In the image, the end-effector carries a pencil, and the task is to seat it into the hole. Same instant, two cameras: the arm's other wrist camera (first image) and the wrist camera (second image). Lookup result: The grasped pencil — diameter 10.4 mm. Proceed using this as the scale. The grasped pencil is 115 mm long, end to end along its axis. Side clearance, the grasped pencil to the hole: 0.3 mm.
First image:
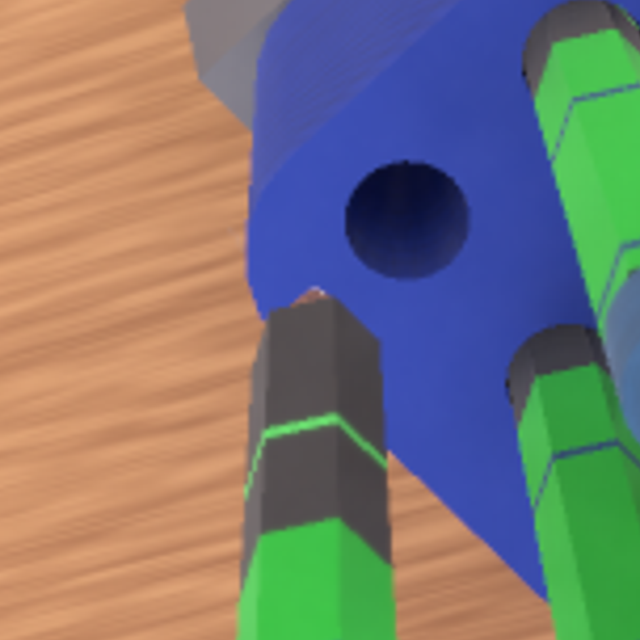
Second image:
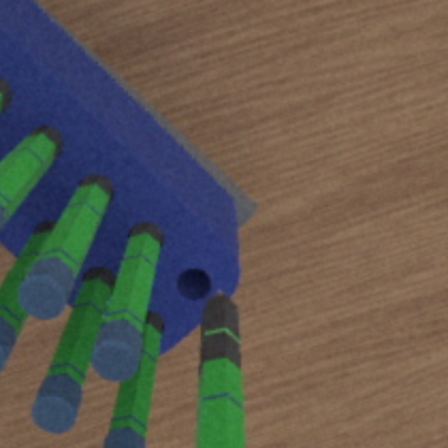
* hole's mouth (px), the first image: (407, 220)
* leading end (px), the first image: (315, 293)
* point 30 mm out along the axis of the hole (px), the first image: (421, 349)
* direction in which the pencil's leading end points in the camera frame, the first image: [0.00, -0.37, 0.93]
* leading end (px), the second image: (219, 293)
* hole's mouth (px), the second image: (193, 284)
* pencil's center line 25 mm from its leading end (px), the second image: (219, 330)
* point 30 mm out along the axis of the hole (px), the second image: (190, 330)
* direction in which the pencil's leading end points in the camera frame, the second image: [0.00, -0.37, 0.93]
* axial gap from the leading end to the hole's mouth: 11 mm
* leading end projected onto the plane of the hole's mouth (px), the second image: (219, 277)
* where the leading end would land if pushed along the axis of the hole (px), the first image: (315, 247)
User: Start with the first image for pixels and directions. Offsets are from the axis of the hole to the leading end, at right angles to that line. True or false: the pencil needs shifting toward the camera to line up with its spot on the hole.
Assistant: True
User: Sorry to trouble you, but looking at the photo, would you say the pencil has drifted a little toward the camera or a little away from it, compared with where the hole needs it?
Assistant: away
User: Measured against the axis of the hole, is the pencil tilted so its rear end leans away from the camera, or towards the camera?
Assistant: away
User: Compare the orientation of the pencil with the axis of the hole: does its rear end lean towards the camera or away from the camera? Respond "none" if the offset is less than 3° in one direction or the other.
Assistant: none
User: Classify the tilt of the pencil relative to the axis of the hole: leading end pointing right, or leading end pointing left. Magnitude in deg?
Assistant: 0°
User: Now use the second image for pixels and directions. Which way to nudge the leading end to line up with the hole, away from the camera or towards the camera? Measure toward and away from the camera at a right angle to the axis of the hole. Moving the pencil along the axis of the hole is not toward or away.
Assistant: away
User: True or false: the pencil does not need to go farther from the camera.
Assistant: False
